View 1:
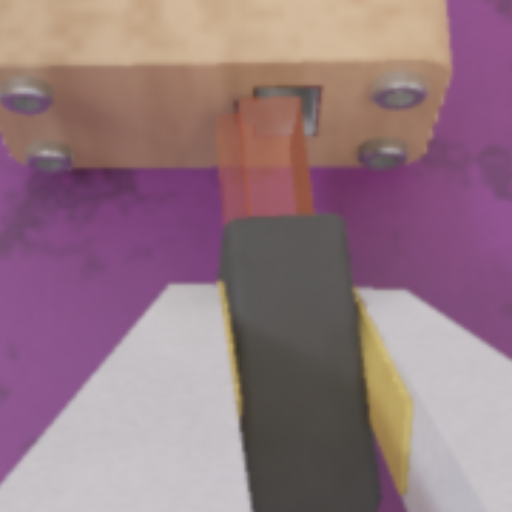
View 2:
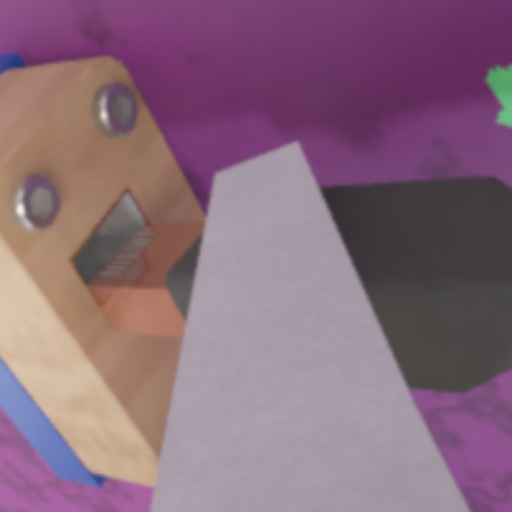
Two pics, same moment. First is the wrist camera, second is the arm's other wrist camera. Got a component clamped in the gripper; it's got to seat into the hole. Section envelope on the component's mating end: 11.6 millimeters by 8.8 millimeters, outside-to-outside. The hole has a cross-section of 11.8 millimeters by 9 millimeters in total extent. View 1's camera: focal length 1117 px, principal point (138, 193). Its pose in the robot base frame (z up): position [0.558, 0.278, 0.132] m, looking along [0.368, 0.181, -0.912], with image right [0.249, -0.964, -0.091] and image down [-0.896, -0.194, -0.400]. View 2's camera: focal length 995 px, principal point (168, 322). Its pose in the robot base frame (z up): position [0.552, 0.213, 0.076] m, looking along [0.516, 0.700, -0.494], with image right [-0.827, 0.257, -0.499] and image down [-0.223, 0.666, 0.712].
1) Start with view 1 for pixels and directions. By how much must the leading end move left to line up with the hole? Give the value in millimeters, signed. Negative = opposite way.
-2.4
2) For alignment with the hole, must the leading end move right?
yes
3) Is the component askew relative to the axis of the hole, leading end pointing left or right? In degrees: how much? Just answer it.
left, 5°
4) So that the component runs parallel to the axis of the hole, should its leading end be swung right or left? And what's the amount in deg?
right, 5°
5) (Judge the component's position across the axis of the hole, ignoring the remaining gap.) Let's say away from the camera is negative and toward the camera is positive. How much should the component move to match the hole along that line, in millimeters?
-2.3 mm
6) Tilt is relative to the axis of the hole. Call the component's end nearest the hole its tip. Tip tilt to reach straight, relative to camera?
2° toward the camera.
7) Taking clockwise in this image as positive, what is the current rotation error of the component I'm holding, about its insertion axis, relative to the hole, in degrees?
+4°
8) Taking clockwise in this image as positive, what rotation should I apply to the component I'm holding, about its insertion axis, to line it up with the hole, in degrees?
-4°
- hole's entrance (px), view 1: (286, 112)
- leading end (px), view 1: (265, 122)
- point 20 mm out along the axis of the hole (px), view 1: (289, 275)
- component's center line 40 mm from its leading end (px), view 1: (302, 477)
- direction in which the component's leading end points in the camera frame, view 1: [-0.04, -0.90, 0.44]
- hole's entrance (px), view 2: (114, 247)
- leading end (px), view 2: (129, 276)
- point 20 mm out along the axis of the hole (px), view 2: (253, 251)
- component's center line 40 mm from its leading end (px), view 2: (440, 283)
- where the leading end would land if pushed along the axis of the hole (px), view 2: (114, 275)
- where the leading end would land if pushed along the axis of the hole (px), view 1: (265, 103)
